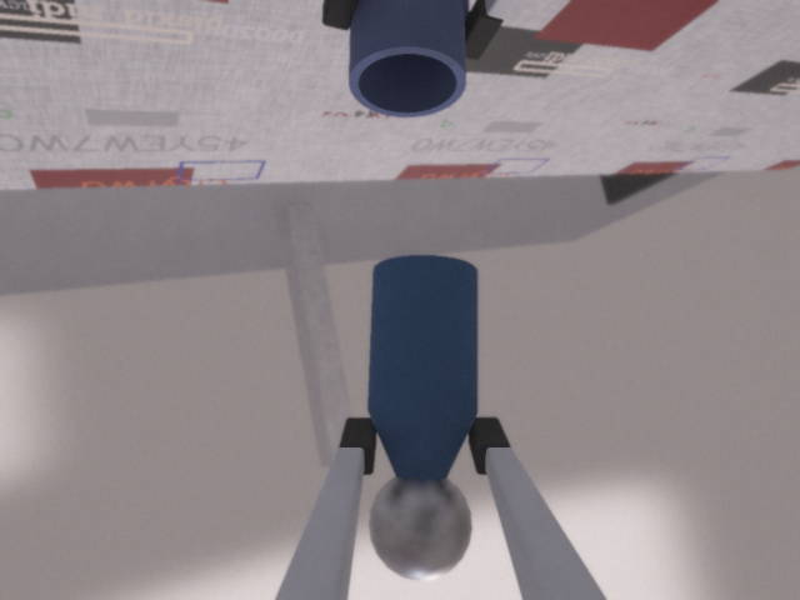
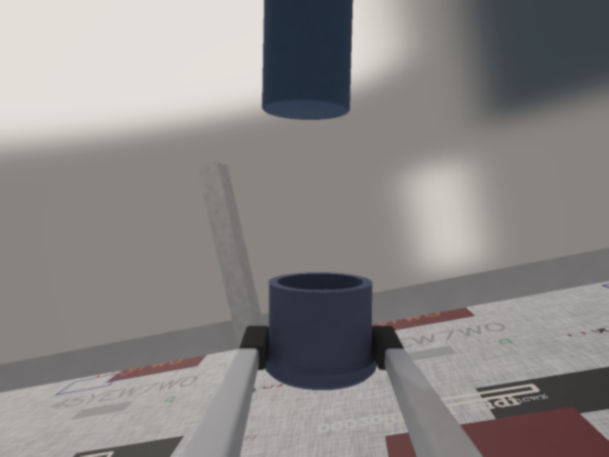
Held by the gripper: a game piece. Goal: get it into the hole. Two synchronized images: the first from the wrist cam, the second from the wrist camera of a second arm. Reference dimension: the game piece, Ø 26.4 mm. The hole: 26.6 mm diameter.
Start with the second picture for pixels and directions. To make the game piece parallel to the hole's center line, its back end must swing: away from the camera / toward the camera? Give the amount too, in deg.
1.2° toward

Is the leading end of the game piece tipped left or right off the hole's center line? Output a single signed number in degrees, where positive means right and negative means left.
-1.4
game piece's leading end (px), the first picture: [425, 269]
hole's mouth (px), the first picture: [407, 85]
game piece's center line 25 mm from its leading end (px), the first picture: [423, 369]
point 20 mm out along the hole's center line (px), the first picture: [407, 153]
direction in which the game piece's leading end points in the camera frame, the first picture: [0.03, -0.98, 0.21]
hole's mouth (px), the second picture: [320, 281]
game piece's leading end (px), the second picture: [305, 111]
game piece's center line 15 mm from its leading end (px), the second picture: [307, 60]
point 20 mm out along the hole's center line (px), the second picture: [320, 215]
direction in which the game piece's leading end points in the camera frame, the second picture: [-0.02, 1.00, 0.05]
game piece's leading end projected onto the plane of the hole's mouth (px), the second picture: [305, 281]
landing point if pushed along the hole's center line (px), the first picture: [422, 88]

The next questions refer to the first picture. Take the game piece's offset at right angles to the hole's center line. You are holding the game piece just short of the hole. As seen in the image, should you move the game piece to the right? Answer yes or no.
No

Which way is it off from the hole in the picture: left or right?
Right
